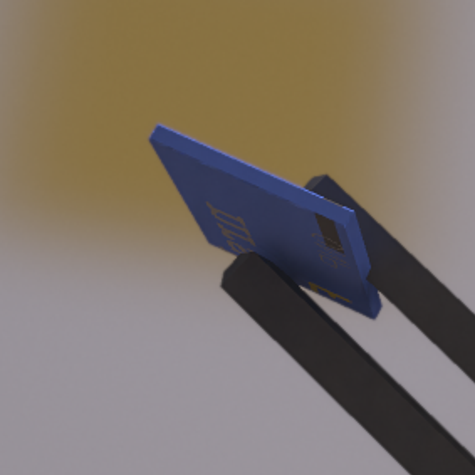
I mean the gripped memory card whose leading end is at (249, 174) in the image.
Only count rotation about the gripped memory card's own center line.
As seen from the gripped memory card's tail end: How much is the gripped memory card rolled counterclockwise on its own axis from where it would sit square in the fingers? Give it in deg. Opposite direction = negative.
-19
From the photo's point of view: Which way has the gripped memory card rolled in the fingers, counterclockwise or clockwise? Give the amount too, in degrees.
Counterclockwise, 19 degrees
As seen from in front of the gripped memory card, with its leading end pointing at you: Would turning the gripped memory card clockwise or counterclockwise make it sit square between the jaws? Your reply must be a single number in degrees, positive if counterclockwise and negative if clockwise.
-19
